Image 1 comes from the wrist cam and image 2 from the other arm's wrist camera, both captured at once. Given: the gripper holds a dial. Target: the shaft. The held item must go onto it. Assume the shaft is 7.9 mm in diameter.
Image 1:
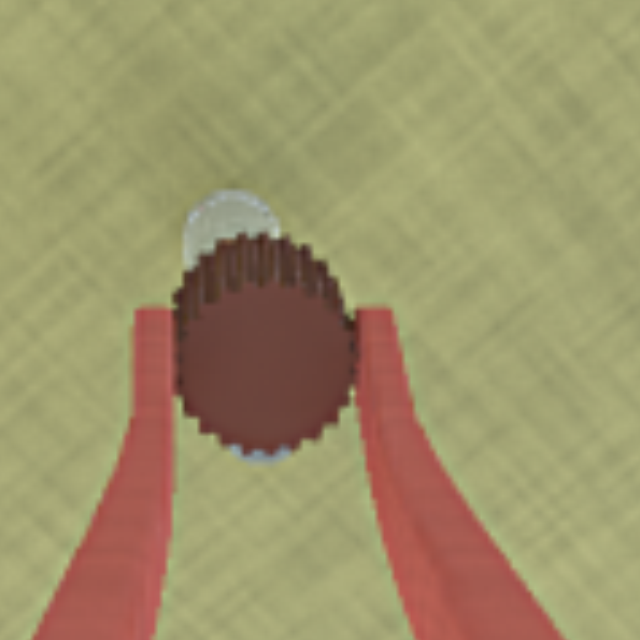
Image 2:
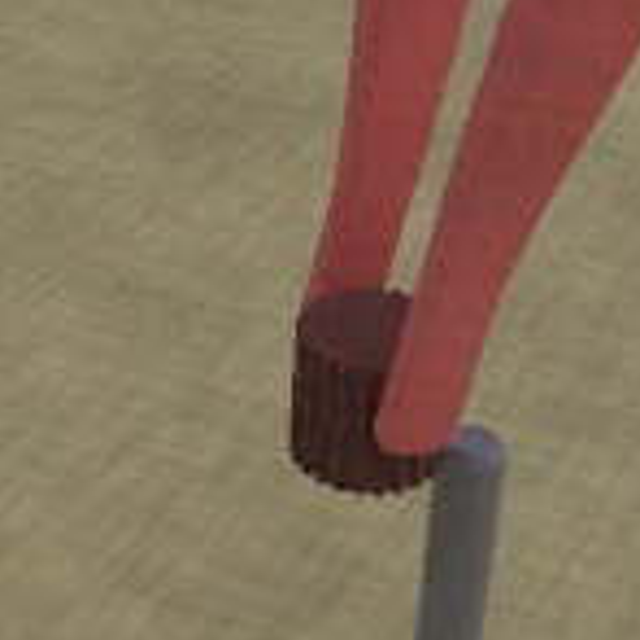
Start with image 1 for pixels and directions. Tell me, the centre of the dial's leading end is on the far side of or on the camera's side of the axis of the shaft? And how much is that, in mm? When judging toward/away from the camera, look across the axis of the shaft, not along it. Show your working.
Image 1: leading end at x=257, y=313, shaft at x=263, y=433
Image 2: leading end at x=367, y=450, shaft at x=473, y=439
Let g be the gap along the axis, d the offset away from image 1's camera, and s the offset to the right in image 1
s ≈ 1.5 mm
In image 1 it looks -11.2 mm out along the axis: 0.41 g + 0.91 d - 0.01 s = -11.2
In image 2 it looks -2.4 mm out along the axis: 0.84 g + 0.36 d + 0.41 s = -2.4
Solving: g = 2.1 mm, d = -13.2 mm
Final answer: 13.2 mm to the camera's side
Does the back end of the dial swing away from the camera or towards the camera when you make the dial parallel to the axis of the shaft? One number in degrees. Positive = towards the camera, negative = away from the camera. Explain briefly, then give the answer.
If it were straight, the dial would be seen about 20° from end-on
It's seen about 20° from end-on
Its back end leans 20 - 20 = 0°
Final answer: 0
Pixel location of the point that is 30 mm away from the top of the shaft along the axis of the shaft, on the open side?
x=288, y=579
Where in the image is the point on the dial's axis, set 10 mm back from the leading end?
x=263, y=351
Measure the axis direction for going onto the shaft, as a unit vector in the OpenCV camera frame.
[-0.01, -0.32, 0.95]
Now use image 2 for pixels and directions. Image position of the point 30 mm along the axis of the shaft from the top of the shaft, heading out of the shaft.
x=506, y=180
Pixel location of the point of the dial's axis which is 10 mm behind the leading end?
x=374, y=367
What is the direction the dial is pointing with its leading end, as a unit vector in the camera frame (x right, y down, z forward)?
[-0.05, 0.75, 0.65]
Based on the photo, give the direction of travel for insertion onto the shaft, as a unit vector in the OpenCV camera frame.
[-0.04, 0.76, 0.64]
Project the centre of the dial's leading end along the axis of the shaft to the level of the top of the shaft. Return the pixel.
x=365, y=466
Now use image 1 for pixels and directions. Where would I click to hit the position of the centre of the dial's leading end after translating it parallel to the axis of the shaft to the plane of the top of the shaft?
x=256, y=306
